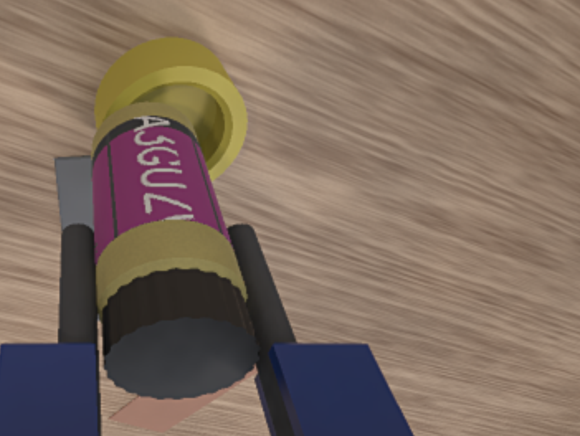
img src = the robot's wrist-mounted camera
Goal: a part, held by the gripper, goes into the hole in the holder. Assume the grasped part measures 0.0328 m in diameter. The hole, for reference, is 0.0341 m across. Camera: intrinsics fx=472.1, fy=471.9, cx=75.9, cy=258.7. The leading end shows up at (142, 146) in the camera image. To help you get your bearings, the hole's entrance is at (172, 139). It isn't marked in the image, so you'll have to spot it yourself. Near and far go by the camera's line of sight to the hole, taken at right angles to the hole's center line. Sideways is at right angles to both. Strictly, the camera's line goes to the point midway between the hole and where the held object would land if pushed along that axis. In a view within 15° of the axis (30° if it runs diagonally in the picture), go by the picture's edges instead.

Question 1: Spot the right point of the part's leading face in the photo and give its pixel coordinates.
(187, 132)
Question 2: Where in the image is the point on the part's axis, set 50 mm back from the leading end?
(162, 261)
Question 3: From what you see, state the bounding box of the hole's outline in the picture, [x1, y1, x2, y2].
[119, 88, 226, 182]
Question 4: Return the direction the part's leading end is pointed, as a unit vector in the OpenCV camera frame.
[0.00, -0.72, 0.69]
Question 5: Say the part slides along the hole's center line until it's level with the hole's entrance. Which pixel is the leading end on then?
(141, 143)
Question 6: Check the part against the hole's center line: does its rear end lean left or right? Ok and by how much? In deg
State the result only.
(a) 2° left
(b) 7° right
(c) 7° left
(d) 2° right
a
